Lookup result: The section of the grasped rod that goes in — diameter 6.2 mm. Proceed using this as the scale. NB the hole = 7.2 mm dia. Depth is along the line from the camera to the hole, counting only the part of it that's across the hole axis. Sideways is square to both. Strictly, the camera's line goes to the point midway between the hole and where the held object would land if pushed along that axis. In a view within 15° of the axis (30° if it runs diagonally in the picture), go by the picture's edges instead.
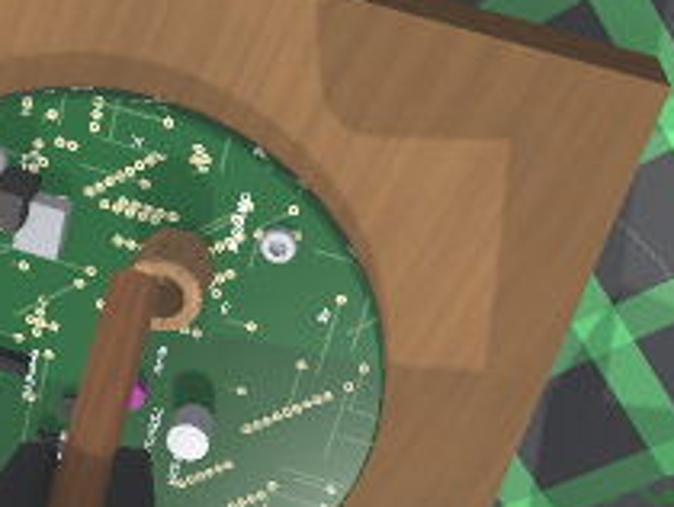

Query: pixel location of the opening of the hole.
x=160, y=296

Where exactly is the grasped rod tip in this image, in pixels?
x=135, y=282

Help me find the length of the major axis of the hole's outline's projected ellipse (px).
50

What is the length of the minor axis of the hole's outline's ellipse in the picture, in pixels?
43

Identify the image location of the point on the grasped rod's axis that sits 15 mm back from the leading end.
x=106, y=391

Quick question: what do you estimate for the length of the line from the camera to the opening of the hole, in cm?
17.5 cm

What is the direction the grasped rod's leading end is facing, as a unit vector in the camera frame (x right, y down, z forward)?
[0.19, -0.82, 0.54]

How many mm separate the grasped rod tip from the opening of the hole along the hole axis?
20 mm

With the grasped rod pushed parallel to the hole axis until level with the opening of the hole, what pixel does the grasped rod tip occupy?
x=170, y=215

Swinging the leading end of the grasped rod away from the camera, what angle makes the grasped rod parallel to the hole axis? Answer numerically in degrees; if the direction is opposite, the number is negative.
+30

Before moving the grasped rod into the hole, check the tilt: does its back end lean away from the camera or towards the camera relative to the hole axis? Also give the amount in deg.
30° away

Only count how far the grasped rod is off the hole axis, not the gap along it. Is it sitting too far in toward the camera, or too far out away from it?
Too far in toward the camera
